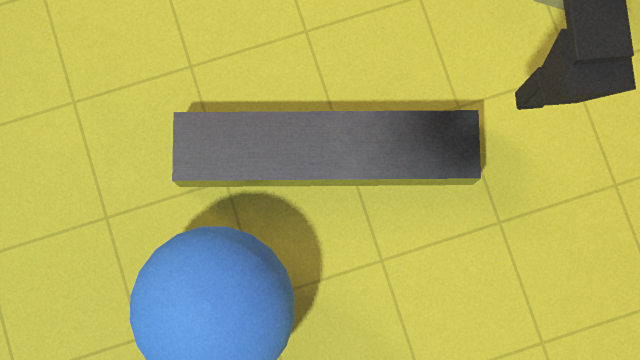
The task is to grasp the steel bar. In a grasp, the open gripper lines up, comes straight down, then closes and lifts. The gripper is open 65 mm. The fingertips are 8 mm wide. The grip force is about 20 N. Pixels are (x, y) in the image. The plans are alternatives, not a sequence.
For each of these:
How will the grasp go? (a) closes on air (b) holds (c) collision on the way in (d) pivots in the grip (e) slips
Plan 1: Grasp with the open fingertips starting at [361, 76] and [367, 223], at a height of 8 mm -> b
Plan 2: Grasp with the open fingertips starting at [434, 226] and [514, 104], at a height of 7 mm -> e
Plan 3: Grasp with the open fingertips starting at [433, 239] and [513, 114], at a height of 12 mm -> e
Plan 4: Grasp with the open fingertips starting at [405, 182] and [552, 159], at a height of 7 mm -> c
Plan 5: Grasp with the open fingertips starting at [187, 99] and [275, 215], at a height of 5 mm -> d
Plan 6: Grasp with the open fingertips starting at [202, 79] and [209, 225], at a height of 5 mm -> c
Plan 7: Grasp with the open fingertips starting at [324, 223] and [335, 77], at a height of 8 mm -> b
